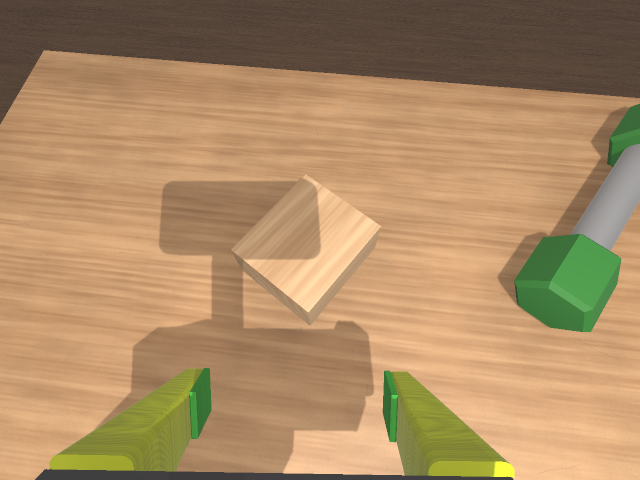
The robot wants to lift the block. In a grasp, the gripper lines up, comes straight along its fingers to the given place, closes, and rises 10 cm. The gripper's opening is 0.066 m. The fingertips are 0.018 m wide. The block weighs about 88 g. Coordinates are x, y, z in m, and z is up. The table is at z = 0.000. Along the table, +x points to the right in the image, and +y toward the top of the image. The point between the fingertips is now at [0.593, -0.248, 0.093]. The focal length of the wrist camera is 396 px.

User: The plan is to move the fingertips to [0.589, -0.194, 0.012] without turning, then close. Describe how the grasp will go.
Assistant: It slips out as the fingers close.

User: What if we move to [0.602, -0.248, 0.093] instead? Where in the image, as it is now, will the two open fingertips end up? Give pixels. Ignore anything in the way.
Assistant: [236, 389] and [409, 391]

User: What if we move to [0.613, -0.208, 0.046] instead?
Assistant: [280, 317] and [404, 318]
